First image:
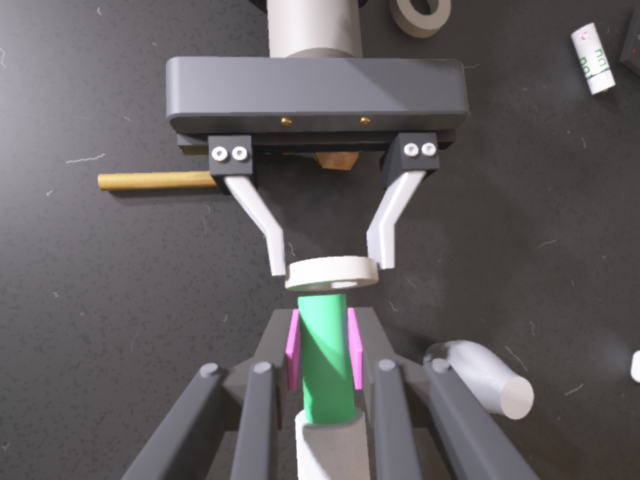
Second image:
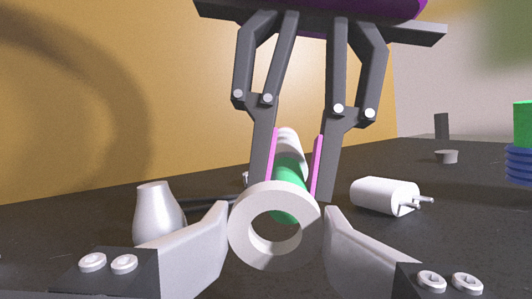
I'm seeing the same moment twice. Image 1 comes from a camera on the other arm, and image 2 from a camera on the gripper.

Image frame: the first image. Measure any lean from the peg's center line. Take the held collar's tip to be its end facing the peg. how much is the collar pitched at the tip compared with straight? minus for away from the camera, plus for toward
+5°

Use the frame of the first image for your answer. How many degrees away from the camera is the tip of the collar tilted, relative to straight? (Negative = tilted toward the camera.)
-5°

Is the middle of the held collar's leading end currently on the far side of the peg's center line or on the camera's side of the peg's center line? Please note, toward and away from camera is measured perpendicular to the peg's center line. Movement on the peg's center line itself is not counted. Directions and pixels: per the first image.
far side

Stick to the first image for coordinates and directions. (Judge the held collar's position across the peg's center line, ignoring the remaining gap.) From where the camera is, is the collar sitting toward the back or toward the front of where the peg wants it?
back
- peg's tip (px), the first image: (321,295)
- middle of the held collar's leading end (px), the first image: (332,285)
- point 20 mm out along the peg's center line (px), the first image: (318,249)
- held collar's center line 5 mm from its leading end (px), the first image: (331,274)
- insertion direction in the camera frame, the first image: [0.07, 0.99, -0.15]
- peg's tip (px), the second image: (288,205)
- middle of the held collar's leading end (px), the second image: (275,221)
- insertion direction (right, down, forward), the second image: [0.05, -0.24, 0.97]
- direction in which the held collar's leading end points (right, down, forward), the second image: [0.06, -0.32, 0.94]
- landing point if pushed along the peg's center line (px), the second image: (275,216)
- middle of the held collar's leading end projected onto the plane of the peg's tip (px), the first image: (332,294)
